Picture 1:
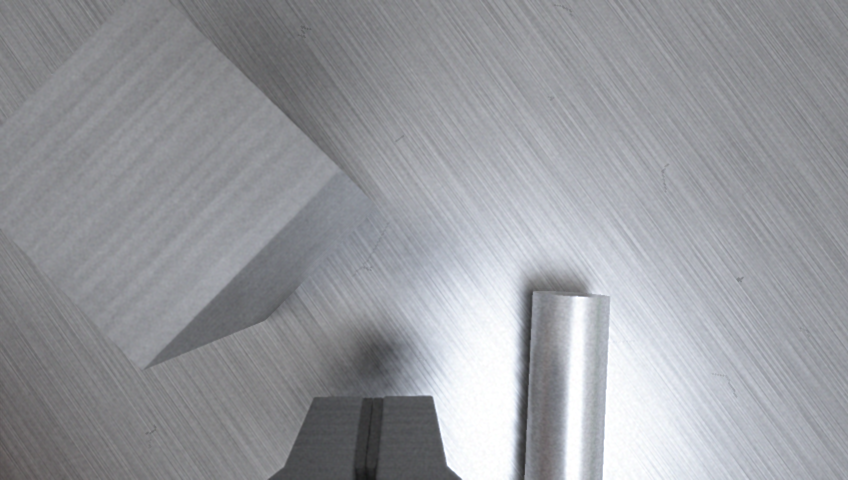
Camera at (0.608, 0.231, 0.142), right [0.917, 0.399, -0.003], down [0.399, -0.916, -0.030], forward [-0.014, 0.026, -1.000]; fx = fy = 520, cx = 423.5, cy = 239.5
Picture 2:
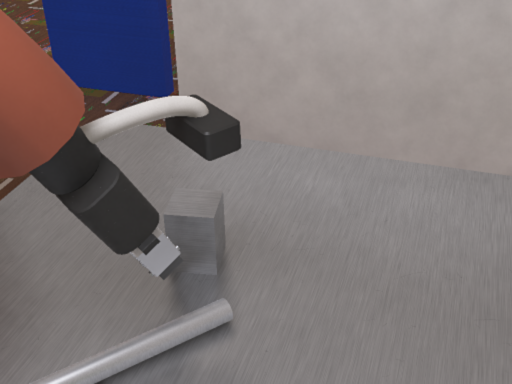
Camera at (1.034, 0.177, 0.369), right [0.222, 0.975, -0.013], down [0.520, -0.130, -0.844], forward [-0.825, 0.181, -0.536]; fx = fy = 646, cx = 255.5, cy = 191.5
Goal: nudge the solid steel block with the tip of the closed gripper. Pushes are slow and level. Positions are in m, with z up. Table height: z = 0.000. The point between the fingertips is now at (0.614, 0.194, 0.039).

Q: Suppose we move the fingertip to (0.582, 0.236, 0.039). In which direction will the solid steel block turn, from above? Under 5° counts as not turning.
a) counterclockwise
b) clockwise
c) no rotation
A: a

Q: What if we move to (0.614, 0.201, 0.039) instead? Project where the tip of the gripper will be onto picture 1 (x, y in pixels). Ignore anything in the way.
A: (390, 406)
